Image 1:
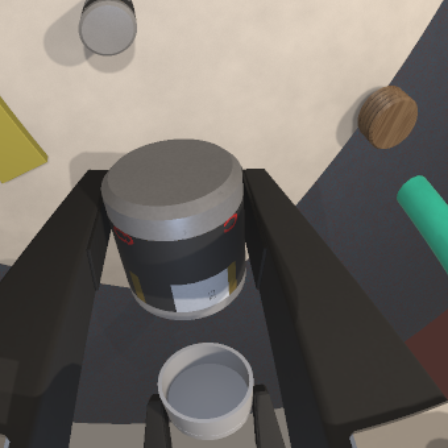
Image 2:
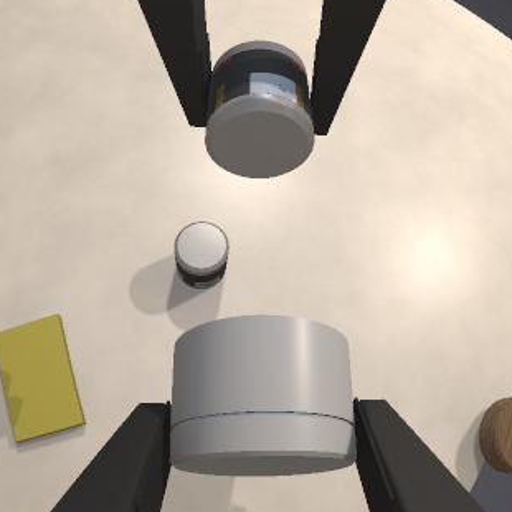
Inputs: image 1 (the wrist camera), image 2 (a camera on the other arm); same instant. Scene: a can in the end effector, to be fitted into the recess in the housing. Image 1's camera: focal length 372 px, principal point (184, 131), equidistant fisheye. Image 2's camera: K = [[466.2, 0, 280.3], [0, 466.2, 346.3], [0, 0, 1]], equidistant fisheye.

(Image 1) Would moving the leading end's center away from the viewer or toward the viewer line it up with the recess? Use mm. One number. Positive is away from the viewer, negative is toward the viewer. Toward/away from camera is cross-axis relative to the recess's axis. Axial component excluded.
-1.3

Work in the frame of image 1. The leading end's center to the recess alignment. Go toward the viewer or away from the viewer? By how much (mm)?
1.3 mm toward
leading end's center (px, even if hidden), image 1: (188, 278)
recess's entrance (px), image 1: (205, 380)
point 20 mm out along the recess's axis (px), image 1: (201, 358)
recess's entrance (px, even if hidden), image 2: (261, 351)
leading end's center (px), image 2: (259, 147)
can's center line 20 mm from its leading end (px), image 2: (259, 105)
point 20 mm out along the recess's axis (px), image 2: (260, 274)
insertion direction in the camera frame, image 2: [0.03, 0.93, -0.36]
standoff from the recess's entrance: 64.8 mm
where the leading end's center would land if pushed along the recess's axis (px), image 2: (261, 353)
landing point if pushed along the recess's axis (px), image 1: (205, 378)
